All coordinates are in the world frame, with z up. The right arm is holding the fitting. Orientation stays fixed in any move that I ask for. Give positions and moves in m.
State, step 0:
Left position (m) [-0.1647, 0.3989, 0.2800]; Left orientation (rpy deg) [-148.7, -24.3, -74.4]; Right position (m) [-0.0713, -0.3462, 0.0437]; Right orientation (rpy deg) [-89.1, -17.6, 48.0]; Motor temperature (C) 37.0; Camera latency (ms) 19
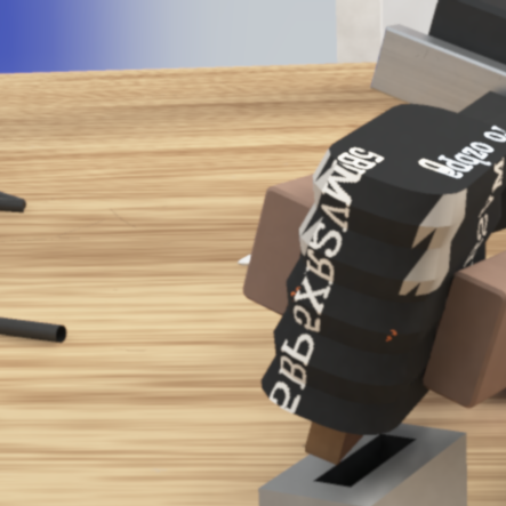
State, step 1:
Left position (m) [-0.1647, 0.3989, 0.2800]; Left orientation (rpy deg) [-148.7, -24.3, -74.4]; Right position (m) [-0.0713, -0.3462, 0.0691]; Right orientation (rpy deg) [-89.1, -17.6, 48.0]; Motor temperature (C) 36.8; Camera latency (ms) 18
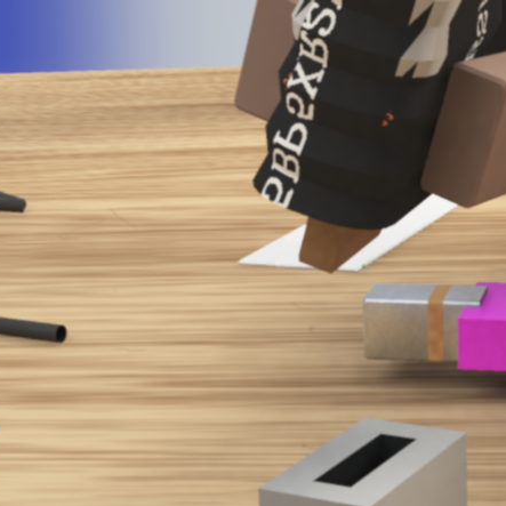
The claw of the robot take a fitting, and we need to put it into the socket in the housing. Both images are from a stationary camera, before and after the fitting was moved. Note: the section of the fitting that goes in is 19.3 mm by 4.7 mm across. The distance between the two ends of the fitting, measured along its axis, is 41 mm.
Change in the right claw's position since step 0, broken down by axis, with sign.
[0.0000, 0.0000, 0.0254]
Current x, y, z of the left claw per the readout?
[-0.1647, 0.3989, 0.2800]
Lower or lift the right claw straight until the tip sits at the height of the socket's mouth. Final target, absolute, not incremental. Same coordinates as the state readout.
[-0.0713, -0.3462, 0.0404]
